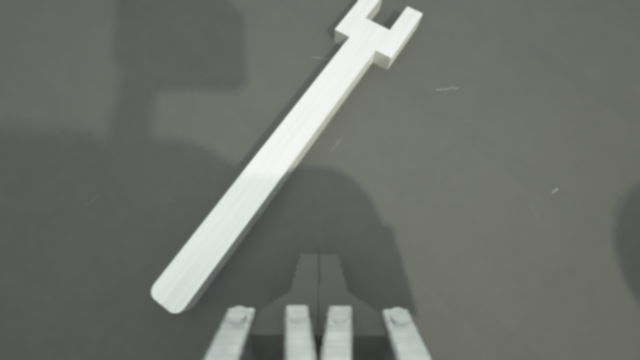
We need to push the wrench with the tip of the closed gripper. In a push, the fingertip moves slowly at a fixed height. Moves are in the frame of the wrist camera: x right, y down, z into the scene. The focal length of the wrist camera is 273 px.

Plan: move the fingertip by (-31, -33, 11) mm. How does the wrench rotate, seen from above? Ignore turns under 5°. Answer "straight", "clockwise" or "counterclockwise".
clockwise

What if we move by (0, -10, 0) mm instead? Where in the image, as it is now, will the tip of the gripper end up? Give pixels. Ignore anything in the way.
(319, 239)
